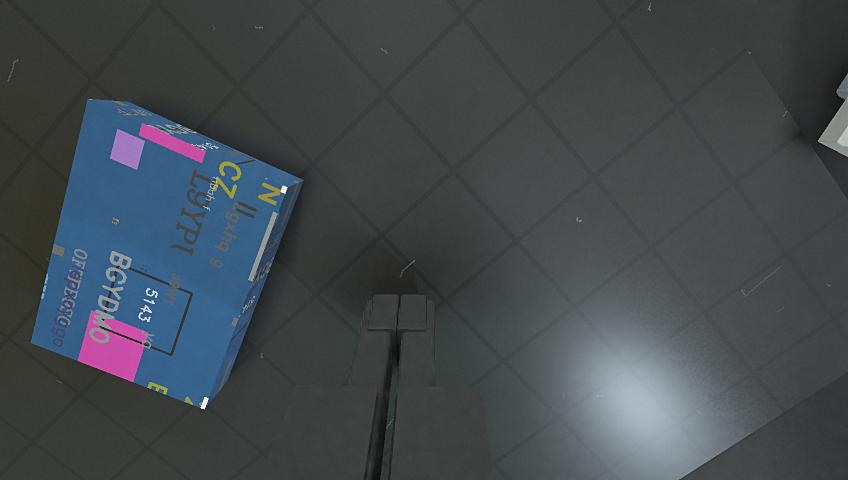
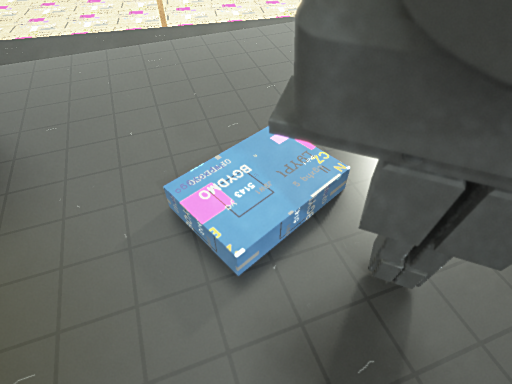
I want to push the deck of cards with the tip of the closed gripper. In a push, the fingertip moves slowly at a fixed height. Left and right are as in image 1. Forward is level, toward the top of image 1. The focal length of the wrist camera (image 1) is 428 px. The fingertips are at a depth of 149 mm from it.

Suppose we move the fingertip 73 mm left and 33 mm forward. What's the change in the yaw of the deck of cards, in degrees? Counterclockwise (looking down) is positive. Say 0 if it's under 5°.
32

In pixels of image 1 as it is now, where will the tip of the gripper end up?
(179, 224)

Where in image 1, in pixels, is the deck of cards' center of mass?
(167, 261)

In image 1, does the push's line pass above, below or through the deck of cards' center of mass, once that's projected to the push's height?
Above it

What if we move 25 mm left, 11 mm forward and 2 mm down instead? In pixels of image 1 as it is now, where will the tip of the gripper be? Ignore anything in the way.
(327, 284)
